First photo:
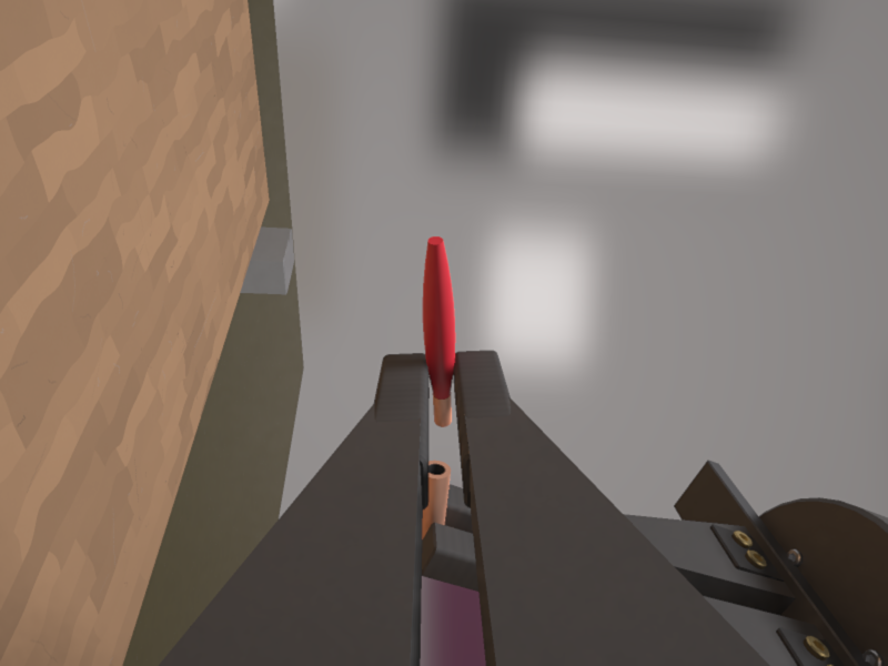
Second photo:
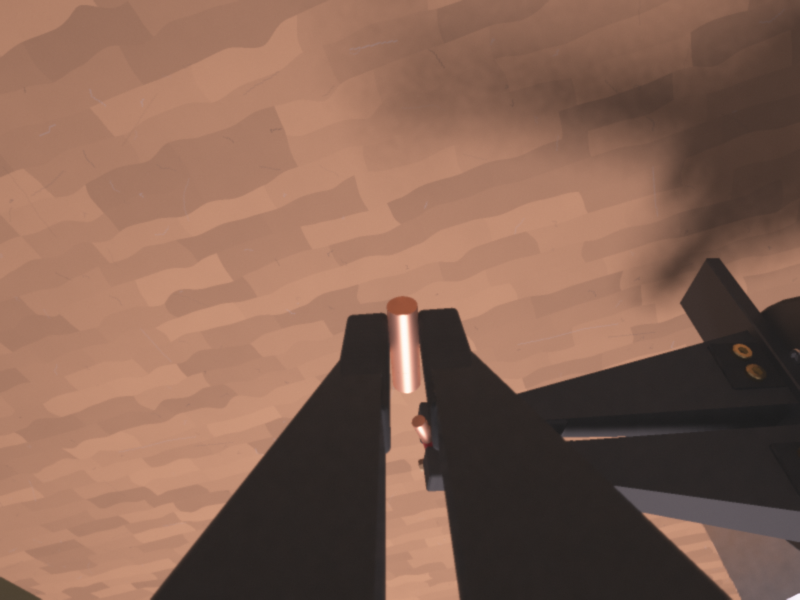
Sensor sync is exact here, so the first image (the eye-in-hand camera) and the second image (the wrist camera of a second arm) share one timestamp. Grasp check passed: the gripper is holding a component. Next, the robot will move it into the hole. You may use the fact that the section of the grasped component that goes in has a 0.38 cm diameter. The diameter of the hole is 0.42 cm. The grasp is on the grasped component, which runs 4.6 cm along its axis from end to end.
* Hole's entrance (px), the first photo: [436, 469]
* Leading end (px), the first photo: [442, 420]
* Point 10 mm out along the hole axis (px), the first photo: [440, 432]
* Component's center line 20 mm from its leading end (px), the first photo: [440, 352]
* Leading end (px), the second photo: [418, 421]
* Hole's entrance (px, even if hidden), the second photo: [406, 382]
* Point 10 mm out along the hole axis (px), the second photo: [408, 409]
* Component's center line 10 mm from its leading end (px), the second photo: [428, 439]
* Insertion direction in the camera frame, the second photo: [-0.05, -0.79, -0.62]
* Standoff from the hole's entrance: 14.7 mm
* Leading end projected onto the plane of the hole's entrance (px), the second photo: [416, 381]
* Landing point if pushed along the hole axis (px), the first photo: [436, 475]

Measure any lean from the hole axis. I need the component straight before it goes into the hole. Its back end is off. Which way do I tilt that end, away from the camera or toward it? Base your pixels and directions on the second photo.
Toward the camera.

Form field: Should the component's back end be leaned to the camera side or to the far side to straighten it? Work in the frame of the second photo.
The back end should be leaned 8° to the camera side.

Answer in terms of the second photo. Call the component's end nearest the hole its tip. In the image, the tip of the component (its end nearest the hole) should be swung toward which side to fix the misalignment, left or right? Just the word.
right

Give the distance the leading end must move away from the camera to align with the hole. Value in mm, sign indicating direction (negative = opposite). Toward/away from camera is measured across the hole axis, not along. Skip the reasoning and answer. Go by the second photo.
-0.1

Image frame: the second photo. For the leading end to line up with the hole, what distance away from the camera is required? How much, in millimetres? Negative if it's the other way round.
-0.1

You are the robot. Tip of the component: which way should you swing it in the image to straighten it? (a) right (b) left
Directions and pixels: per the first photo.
b

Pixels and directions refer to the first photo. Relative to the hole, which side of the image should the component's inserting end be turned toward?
Left
